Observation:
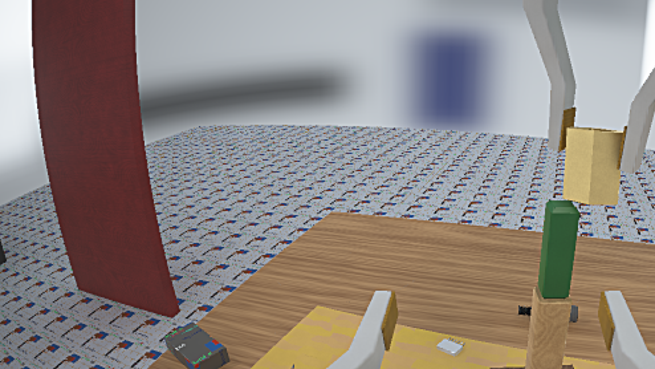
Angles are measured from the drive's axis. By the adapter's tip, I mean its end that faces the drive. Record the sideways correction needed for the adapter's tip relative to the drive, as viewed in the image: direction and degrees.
Left, 2°

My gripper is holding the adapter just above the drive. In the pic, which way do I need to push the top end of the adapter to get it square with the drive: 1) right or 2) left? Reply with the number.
1

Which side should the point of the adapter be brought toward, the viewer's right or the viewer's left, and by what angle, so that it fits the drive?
The viewer's left, 2°

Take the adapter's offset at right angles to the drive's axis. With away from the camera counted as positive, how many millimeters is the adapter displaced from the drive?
4.4 mm

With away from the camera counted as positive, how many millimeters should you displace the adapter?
-4.4 mm

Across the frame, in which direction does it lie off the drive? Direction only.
right

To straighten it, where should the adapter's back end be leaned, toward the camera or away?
It should be leaned toward the camera.
